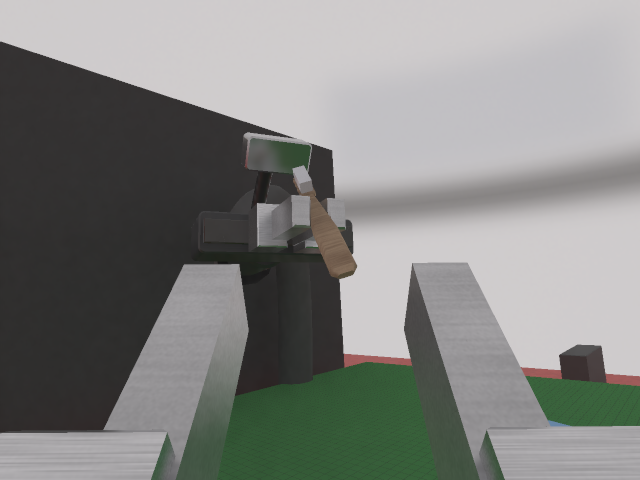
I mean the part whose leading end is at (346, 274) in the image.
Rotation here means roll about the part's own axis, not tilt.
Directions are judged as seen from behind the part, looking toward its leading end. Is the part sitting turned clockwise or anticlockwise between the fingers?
clockwise
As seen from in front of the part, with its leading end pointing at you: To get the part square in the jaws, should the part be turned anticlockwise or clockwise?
clockwise
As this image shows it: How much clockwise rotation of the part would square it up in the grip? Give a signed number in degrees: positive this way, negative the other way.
24.2
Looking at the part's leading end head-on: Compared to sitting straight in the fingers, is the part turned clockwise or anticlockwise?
anticlockwise
